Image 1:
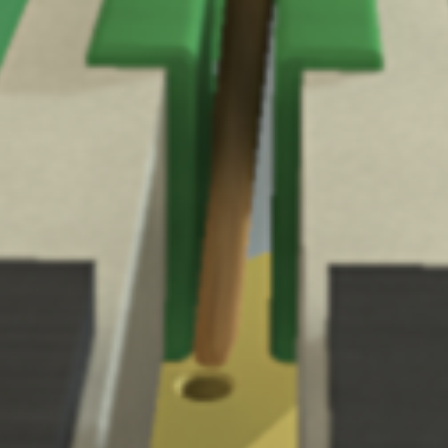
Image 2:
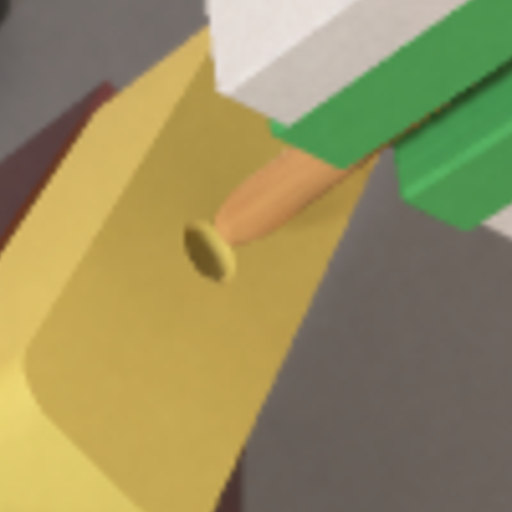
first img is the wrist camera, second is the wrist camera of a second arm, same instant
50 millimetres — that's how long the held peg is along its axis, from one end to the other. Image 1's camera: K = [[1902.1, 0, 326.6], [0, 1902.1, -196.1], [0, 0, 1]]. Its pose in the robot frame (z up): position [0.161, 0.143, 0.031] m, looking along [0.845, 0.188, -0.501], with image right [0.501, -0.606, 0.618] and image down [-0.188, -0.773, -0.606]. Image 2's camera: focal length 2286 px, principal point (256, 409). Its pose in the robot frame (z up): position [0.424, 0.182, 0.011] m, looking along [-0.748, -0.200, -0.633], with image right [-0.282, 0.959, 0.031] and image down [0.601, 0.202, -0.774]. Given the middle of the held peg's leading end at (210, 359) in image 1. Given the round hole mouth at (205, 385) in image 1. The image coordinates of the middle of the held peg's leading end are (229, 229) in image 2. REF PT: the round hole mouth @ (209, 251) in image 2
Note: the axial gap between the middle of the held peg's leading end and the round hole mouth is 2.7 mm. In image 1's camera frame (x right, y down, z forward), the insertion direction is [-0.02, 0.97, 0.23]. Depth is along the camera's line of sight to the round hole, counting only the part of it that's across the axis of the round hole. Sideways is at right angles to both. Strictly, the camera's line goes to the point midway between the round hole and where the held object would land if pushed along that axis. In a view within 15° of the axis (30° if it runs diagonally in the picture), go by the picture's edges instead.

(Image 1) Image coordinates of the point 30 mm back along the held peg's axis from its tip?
(245, 33)
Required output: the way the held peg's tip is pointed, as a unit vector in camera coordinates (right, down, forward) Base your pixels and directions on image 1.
[-0.11, 0.97, 0.20]
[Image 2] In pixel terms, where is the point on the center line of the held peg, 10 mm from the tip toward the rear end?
(314, 165)
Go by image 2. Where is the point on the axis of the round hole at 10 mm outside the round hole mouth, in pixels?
(301, 189)
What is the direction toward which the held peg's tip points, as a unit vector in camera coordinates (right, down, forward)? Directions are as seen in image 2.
[-0.63, 0.41, 0.66]
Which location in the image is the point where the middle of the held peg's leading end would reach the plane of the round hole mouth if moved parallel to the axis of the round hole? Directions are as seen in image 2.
(204, 245)
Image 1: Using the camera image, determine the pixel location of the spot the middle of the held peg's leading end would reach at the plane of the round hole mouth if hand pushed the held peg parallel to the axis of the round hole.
(210, 387)
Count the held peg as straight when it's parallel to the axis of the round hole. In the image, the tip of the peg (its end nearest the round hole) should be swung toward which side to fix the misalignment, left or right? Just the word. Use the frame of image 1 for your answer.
right
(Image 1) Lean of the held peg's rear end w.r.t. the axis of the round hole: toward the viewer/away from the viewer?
Away
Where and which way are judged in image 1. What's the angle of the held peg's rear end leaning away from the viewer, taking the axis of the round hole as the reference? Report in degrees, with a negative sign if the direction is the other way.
2
